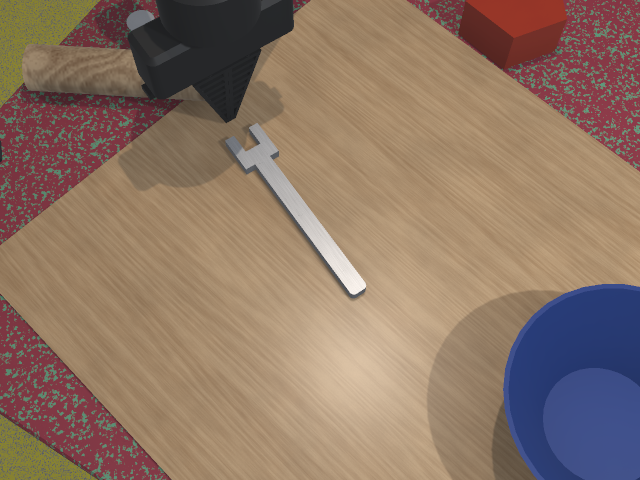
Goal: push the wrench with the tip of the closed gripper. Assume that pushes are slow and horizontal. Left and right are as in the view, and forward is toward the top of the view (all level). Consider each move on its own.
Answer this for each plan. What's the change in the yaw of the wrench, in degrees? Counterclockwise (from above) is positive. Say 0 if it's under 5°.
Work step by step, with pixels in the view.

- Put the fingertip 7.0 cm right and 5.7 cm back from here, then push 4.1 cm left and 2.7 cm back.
Center of mass: [292, 202]
Path: [310, 175] to [260, 204]
Looking along the push, its line passes 1.4 cm right of the center of mass.
Pushing on the right turns it counterclockwise.
Answer: 21

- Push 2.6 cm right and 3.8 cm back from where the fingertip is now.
Center of mass: [292, 202]
Path: [228, 117] to [258, 156]
Looking along the push, its line passes 0.1 cm left of the center of mass.
That leaves almost no lever to turn it.
Answer: 0

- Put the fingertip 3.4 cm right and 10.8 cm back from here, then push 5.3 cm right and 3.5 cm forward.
Center of mass: [292, 202]
Path: [264, 230] to [329, 192]
Looking along the push, its line passes 0.8 cm right of the center of mass.
Pushing on the right turns it counterclockwise.
Answer: 27

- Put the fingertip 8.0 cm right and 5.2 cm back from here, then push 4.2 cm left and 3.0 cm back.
Center of mass: [292, 202]
Path: [321, 169] to [270, 201]
Looking along the push, its line passes 1.2 cm right of the center of mass.
Pushing on the right turns it counterclockwise.
Answer: 17

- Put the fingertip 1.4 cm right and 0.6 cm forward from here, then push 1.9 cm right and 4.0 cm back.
Center of mass: [292, 202]
Path: [245, 111] to [265, 151]
The line of the push goes through the center of mass.
That leaves almost no lever to turn it.
Answer: 0

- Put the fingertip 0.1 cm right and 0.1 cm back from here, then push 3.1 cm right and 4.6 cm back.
Center of mass: [292, 202]
Path: [230, 118] to [264, 164]
The line of the push goes through the center of mass.
That leaves almost no lever to turn it.
Answer: 0
